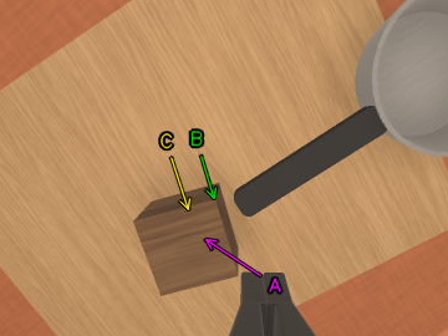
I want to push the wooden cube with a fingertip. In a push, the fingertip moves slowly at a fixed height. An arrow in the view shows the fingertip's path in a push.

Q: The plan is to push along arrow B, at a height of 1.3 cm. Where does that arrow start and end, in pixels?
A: From (201, 155) to (214, 198)

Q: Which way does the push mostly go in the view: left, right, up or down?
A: down

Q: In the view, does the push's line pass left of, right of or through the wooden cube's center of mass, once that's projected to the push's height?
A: Right of it

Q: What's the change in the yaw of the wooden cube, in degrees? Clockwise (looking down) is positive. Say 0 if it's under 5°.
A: 20
